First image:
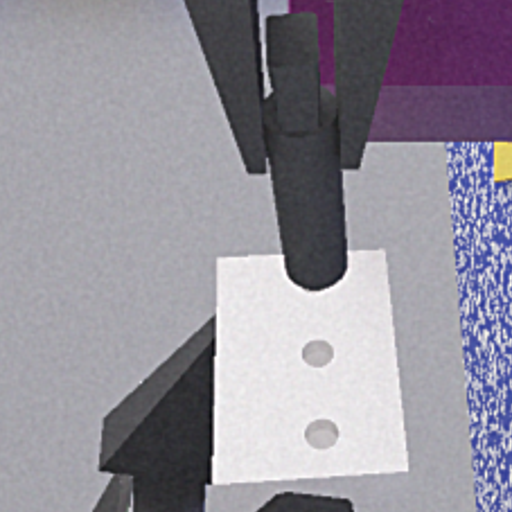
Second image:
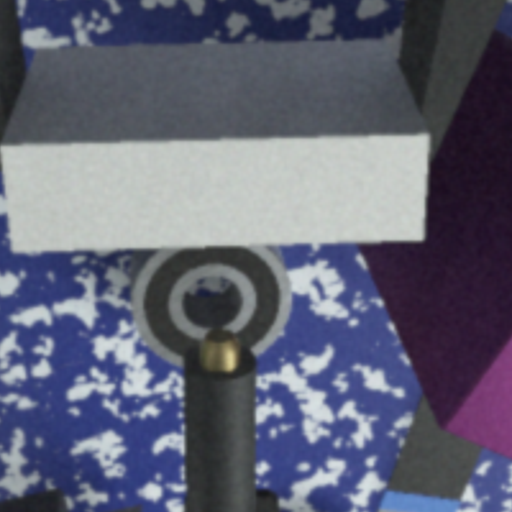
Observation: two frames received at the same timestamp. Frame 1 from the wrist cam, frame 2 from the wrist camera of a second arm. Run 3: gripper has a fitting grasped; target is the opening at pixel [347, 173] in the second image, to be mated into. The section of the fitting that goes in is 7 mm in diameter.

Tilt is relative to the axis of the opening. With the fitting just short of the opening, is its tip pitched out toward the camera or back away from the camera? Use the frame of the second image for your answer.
Back away from the camera

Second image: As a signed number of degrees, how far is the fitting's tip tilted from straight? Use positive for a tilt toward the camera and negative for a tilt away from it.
-2.5°

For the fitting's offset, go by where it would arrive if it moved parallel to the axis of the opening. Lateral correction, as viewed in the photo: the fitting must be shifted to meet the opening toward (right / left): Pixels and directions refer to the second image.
Right

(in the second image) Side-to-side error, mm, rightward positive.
-20.6 mm

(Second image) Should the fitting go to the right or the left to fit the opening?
It should go to the right.
